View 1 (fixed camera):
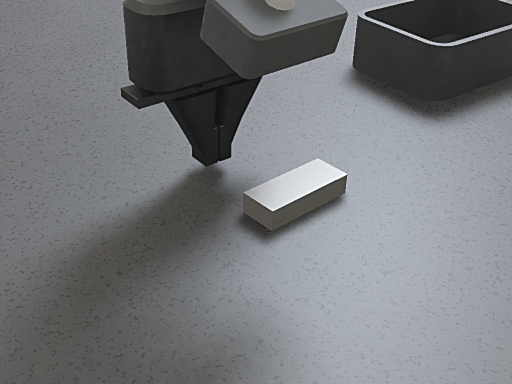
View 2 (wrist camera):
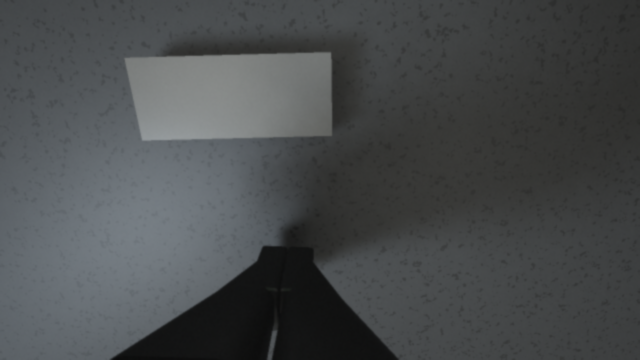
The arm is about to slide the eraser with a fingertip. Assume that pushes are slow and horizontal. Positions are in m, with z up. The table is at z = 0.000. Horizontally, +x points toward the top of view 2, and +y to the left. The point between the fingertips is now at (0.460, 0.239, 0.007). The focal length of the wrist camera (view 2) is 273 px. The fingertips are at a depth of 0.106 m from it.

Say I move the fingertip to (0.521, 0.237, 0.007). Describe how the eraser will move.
It slides, and turns counterclockwise by about 30° (seen from above).
